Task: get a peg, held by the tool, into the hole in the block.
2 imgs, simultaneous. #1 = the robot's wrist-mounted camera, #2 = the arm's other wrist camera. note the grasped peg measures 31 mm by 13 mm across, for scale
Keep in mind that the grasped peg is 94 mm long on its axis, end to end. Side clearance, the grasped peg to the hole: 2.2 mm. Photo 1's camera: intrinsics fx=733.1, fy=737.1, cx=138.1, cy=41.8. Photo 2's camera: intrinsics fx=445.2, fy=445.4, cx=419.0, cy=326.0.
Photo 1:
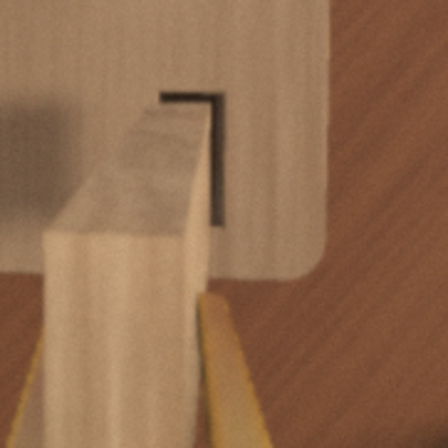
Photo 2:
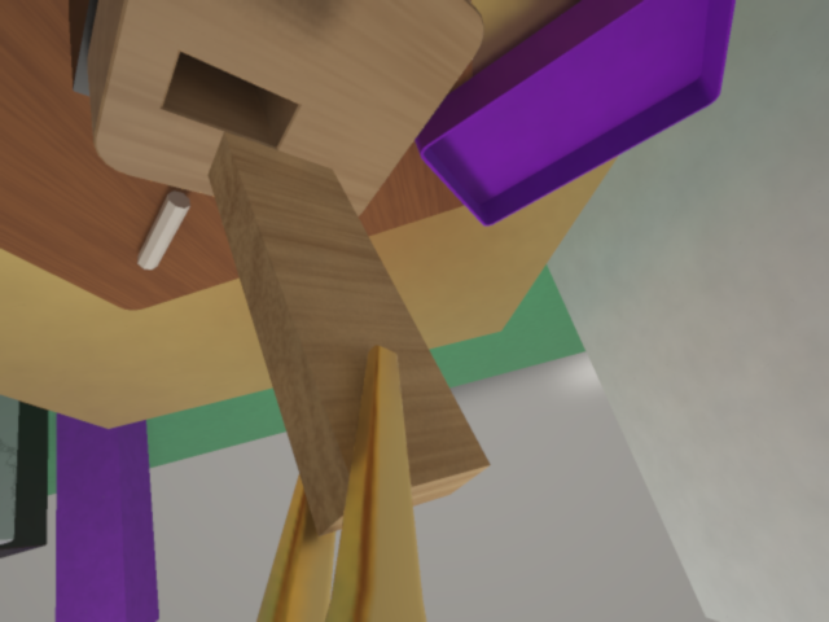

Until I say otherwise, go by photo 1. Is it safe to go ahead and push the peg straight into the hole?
No. Swing the peg's back end 4° right, pivoting on its leading end. Shift the peg 3 mm right and 3 mm down in the image. Then guide it straight in.
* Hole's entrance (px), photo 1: [190, 160]
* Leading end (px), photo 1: [179, 174]
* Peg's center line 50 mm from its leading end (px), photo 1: [158, 248]
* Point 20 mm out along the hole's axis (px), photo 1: [191, 177]
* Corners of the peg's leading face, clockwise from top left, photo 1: [150, 103], [209, 103], [209, 245], [150, 243]
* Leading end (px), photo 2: [273, 171]
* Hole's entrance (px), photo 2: [235, 106]
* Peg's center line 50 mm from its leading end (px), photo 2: [332, 308]
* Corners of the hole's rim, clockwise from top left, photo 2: [180, 52], [299, 105], [277, 148], [162, 107]
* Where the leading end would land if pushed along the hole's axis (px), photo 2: [249, 103]
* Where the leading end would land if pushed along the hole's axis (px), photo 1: [180, 146]
